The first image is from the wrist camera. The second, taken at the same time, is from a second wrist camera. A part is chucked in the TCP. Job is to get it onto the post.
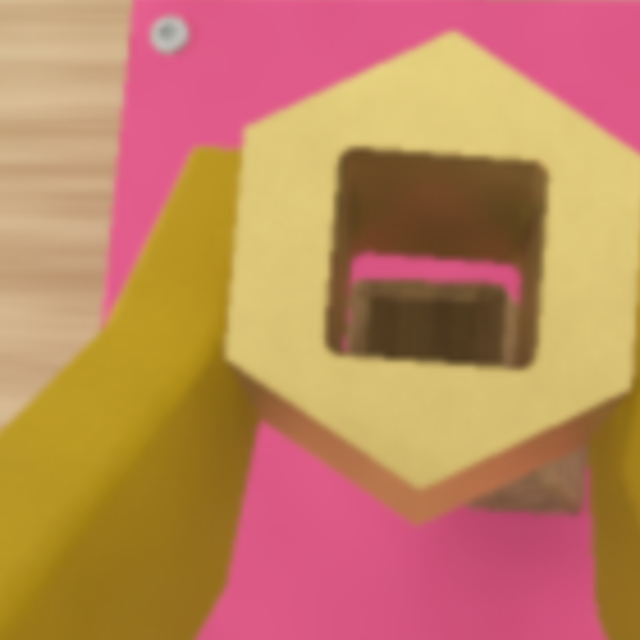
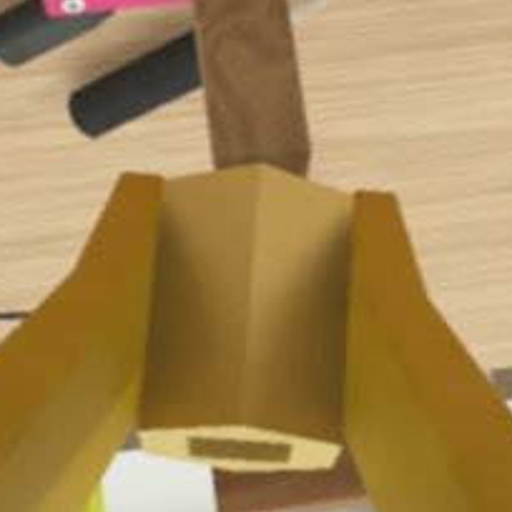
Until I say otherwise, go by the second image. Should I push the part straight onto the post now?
Not yet. Swing the part's tail end 12 deg right, pivoting on its leading end. Shift the part 1.5 mm right. Then guide it straight on.
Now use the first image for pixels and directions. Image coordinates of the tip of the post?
[418, 353]
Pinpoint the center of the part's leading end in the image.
[430, 342]
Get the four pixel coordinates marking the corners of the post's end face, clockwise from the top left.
[359, 286], [488, 290], [479, 422], [348, 416]
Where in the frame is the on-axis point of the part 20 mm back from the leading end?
[434, 296]
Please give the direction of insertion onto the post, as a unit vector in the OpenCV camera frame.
[0.18, 0.13, 0.98]
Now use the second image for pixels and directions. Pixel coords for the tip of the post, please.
[265, 187]
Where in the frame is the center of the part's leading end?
[256, 208]
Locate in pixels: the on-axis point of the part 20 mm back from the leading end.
[246, 350]
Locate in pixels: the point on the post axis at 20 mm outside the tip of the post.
[286, 328]
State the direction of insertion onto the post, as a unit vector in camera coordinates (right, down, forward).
[-0.14, -0.95, 0.27]
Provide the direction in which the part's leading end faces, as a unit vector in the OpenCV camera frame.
[0.07, -0.95, 0.29]
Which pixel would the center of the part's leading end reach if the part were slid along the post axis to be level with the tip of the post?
[254, 189]
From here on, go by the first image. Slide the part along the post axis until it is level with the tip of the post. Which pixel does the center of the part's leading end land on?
[437, 349]
